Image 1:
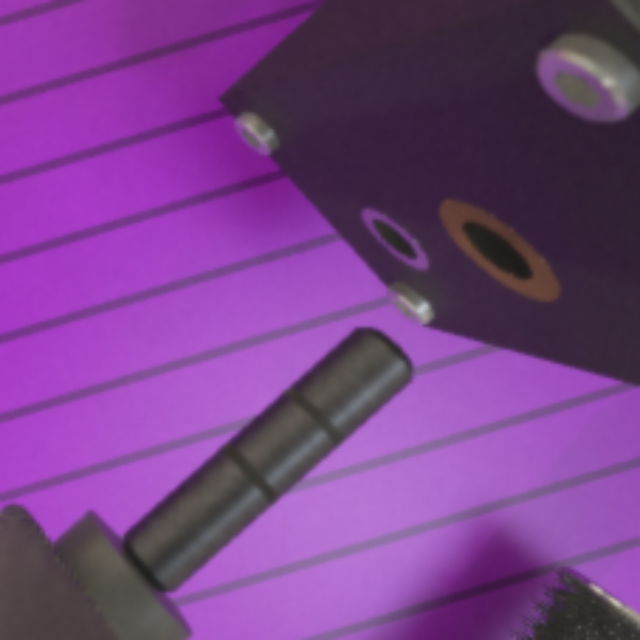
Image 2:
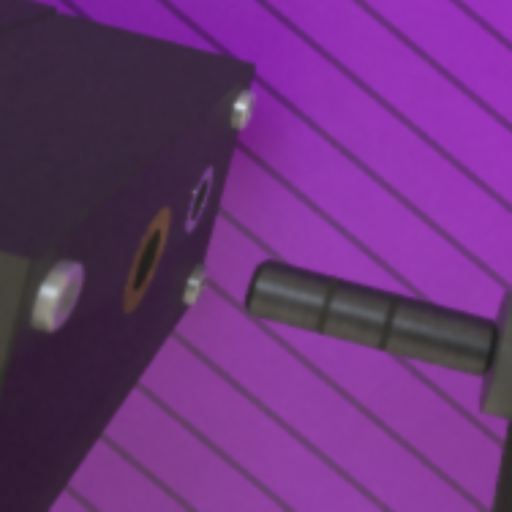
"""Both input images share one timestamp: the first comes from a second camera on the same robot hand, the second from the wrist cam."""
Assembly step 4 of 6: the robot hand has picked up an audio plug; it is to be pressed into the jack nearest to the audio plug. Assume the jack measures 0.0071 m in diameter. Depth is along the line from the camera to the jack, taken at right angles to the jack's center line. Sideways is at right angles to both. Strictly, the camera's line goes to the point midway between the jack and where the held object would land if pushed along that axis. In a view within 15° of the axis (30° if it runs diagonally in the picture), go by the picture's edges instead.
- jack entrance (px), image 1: (497, 250)
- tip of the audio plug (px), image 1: (392, 346)
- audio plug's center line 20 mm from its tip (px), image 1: (224, 495)
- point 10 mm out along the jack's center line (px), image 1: (413, 325)
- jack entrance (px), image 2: (147, 258)
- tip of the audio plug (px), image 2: (251, 284)
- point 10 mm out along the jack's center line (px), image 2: (228, 280)
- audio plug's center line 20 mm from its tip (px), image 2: (413, 328)
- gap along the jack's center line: 12.7 mm
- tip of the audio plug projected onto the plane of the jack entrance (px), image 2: (148, 257)
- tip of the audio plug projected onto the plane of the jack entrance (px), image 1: (498, 251)
